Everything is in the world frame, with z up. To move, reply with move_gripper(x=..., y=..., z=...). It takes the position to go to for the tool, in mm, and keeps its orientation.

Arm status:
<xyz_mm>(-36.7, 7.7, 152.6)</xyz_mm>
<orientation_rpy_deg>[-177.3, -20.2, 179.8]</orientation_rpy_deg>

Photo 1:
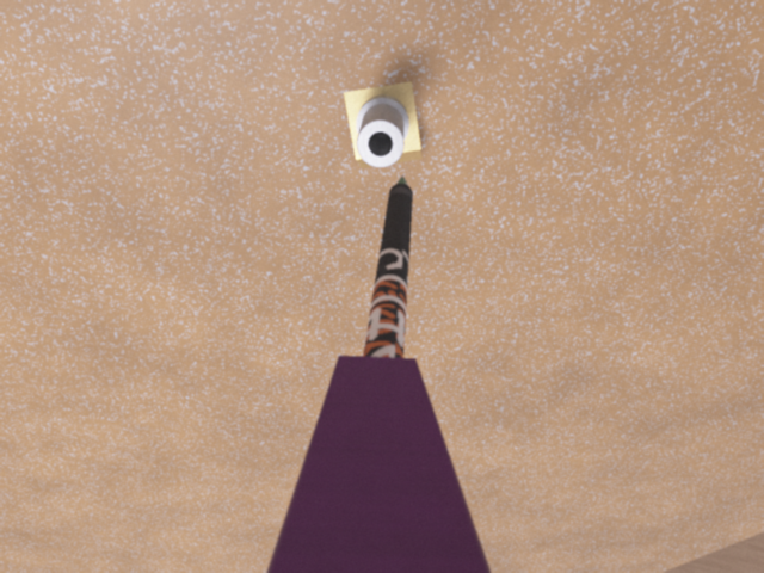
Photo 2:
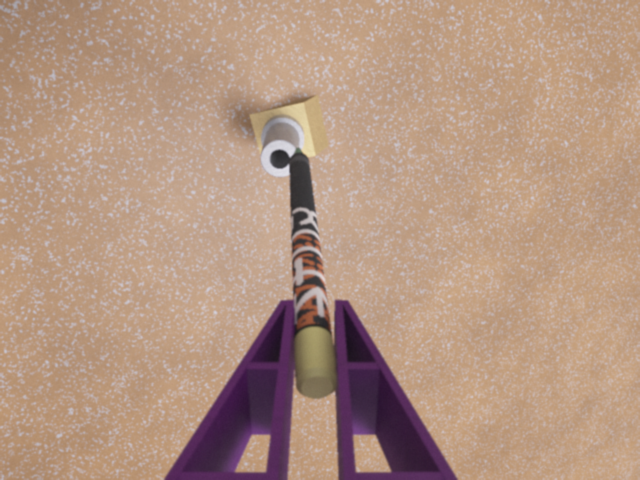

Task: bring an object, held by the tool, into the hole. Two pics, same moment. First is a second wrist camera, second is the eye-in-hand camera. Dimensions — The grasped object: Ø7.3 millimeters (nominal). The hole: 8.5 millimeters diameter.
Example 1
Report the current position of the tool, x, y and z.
(-36.7, 7.7, 152.6)
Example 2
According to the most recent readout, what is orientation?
[-177.3, -20.2, 179.8]
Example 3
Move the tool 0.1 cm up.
move_gripper(x=-36.7, y=7.7, z=153.6)
